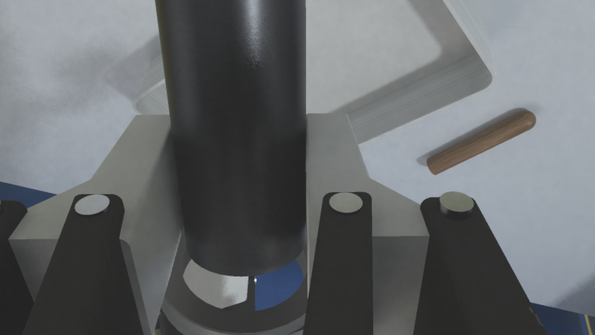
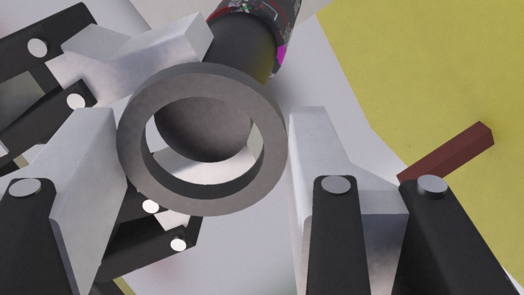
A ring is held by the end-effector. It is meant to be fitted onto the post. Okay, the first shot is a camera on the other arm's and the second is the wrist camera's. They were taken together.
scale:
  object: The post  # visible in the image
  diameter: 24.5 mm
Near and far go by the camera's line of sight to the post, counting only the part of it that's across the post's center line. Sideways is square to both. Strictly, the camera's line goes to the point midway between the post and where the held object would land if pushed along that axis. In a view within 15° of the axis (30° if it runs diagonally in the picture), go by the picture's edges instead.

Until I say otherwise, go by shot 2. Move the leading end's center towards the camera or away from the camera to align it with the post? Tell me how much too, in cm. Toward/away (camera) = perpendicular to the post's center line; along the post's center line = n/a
0.16 cm away
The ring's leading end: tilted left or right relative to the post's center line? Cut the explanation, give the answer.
left
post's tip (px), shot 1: (246, 238)
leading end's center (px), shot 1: (244, 261)
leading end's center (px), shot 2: (204, 137)
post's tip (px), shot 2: (201, 121)
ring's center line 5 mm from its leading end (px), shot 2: (203, 149)
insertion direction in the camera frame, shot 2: [0.15, -0.52, 0.84]
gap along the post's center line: 0.80 cm
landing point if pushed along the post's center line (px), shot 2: (213, 121)
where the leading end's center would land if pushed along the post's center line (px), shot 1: (242, 230)
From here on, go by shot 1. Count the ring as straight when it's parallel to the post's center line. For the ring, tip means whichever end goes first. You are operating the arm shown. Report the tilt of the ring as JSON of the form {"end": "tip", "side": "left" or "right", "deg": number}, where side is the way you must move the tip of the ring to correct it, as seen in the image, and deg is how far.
{"end": "tip", "side": "left", "deg": 4}
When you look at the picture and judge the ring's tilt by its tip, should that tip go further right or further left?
The tip should go further left.
